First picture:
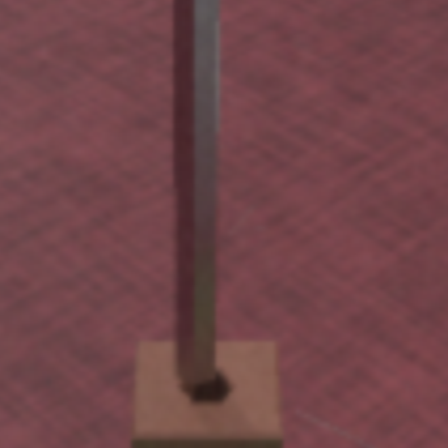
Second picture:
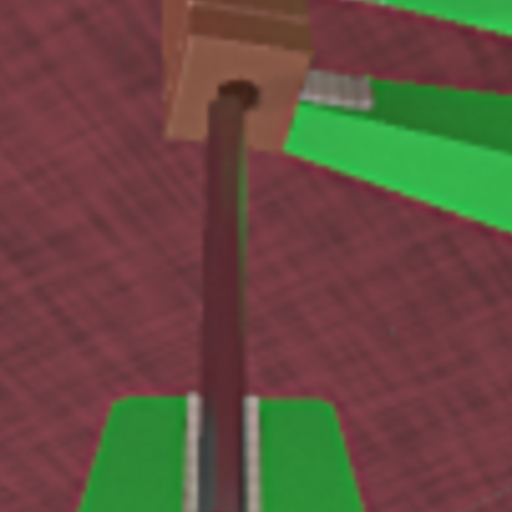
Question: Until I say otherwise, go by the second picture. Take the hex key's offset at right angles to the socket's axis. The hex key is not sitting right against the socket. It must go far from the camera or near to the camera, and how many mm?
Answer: Near to the camera, by 0.8 mm.
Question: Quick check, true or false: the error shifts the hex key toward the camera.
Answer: False
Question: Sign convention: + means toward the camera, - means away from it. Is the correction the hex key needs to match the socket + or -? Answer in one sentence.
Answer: The correction is +.
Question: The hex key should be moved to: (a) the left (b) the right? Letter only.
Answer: b
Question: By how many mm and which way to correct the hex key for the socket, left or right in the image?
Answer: 1.5 mm right
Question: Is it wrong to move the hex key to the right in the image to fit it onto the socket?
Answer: No
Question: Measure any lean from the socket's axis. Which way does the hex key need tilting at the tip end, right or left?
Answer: Left
